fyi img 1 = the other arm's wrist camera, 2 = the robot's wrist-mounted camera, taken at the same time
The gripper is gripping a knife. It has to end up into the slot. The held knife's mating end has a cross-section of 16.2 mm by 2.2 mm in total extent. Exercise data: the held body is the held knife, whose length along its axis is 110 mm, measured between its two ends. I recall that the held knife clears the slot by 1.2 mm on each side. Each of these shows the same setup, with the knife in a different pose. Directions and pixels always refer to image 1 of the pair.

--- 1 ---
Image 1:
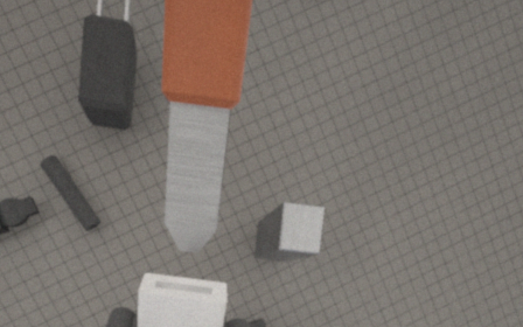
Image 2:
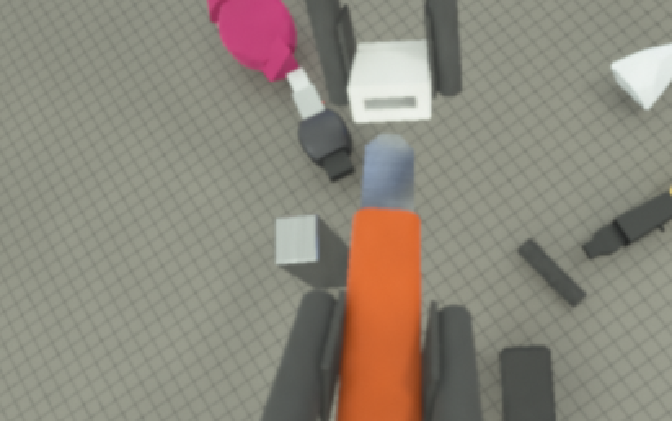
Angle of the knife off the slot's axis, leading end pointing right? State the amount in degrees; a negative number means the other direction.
0.9
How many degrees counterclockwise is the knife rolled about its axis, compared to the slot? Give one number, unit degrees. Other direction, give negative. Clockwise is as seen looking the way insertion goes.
-10.1
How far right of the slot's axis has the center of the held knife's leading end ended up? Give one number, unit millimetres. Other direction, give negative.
0.3
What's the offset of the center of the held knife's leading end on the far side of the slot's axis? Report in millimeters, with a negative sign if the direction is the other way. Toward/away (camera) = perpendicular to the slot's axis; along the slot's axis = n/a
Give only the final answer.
6.2
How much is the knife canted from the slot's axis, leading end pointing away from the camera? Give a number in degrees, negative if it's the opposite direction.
-5.2
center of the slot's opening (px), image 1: (184, 287)
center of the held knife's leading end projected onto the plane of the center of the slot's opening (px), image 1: (186, 278)

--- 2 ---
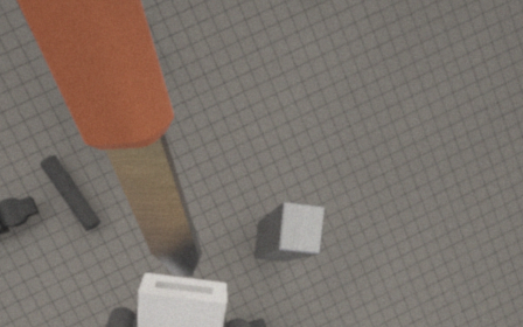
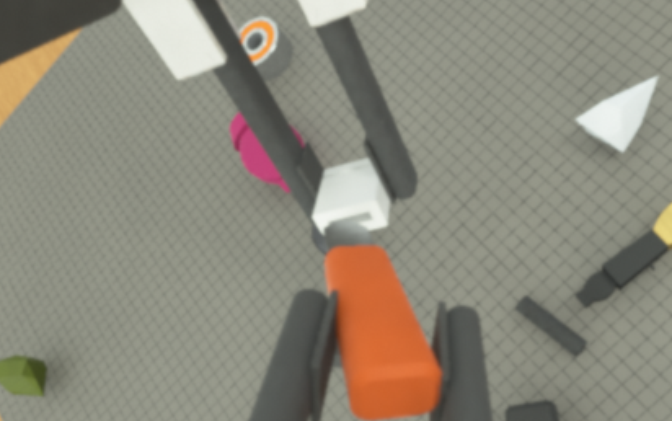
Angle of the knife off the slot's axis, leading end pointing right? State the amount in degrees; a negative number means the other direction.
20.8
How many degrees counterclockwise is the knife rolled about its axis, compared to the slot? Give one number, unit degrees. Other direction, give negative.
-23.9
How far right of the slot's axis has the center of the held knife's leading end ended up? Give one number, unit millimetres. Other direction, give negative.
-0.4
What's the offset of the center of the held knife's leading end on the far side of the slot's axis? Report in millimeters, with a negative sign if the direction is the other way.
-5.0
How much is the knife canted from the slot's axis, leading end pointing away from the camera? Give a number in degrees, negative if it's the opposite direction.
13.1
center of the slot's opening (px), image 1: (184, 287)
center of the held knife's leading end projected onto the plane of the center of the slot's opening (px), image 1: (182, 295)
